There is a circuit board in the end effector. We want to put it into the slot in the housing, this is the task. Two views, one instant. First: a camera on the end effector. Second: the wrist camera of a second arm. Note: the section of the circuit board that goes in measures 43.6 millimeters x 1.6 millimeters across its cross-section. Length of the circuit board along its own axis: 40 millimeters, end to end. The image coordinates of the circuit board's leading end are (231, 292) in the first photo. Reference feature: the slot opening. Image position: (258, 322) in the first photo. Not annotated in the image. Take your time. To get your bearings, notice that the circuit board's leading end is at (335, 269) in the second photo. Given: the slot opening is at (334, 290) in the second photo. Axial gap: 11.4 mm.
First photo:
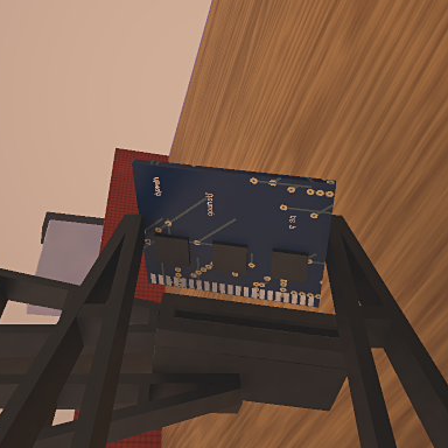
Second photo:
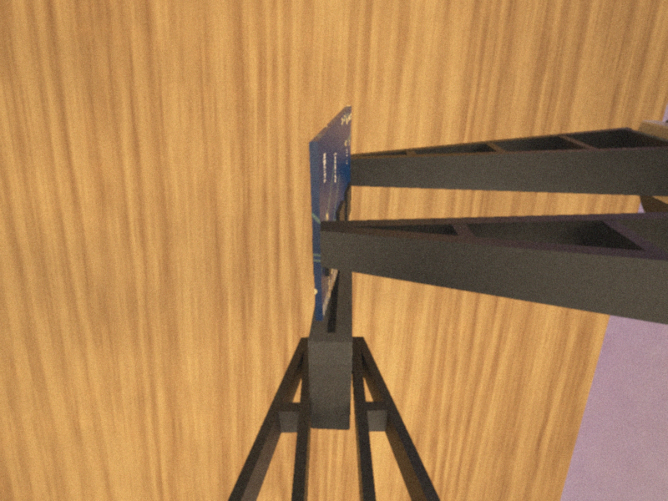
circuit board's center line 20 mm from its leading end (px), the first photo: (231, 237)
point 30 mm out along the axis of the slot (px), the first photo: (280, 245)
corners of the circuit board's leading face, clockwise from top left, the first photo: (151, 278), (317, 302), (317, 308), (149, 283)
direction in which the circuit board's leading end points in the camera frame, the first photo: [0.01, 0.85, 0.52]
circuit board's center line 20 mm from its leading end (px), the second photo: (335, 202)
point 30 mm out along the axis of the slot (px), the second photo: (335, 196)
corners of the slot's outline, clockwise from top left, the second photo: (334, 262), (340, 262), (335, 331), (326, 331)
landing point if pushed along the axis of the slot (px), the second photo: (335, 304)
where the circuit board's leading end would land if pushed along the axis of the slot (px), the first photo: (225, 320)
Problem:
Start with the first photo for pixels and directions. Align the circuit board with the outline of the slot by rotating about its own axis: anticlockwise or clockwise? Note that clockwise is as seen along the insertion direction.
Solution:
anticlockwise
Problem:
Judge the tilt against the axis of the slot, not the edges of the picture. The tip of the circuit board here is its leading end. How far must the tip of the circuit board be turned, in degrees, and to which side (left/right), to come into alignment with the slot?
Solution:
8 degrees, left
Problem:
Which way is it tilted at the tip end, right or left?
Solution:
right
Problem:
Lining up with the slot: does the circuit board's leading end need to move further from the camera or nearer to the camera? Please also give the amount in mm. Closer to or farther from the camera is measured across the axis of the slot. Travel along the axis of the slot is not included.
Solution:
2 mm further
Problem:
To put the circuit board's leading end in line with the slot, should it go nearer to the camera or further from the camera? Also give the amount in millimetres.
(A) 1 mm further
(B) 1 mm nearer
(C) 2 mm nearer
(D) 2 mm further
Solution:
D
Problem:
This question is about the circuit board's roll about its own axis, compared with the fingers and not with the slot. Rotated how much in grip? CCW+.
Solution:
-9°
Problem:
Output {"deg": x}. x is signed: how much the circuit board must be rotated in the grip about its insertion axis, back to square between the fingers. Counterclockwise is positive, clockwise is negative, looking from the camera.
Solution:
{"deg": 9}
